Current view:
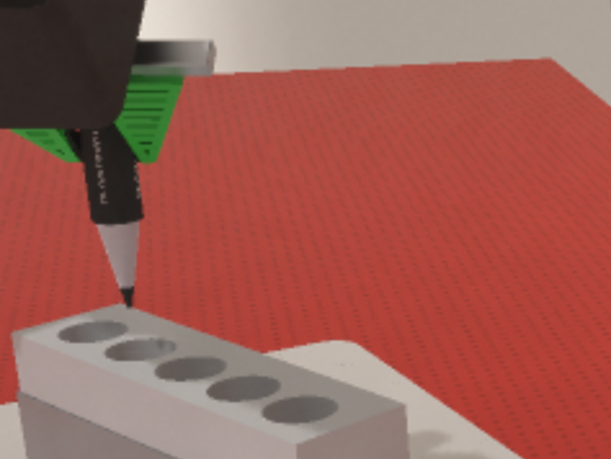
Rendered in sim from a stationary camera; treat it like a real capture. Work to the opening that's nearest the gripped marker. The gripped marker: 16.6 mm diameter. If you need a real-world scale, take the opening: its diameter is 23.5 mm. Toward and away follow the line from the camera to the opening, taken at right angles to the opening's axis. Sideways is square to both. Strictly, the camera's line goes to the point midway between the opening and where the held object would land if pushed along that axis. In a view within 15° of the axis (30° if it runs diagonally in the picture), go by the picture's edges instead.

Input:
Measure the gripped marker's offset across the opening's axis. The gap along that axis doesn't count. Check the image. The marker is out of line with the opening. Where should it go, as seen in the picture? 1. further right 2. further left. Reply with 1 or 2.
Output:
1
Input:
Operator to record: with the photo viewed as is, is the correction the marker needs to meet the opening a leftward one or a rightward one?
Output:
Rightward
